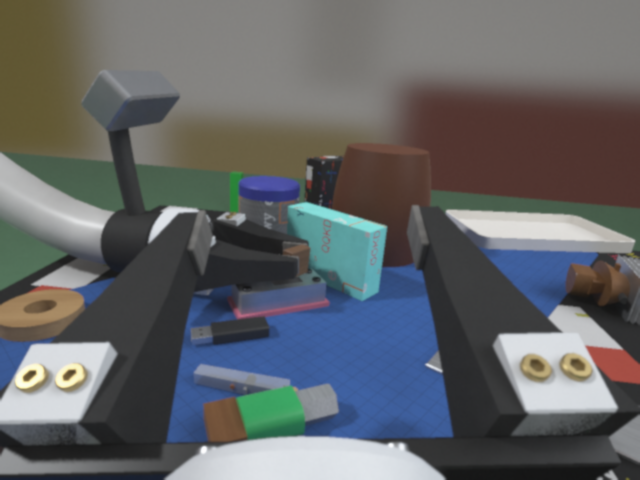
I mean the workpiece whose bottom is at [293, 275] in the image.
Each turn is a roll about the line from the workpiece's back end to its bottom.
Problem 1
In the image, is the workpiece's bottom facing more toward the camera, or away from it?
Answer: away

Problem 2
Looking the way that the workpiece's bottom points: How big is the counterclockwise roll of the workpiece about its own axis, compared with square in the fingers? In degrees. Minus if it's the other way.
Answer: -23

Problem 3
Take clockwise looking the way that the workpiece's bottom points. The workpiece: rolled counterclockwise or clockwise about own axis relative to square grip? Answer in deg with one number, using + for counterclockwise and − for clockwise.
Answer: -23

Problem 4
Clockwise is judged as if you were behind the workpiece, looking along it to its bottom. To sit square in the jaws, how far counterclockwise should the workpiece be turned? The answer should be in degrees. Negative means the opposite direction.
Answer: 23

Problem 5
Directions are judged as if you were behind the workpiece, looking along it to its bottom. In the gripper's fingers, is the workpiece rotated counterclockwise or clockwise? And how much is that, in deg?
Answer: clockwise, 23°
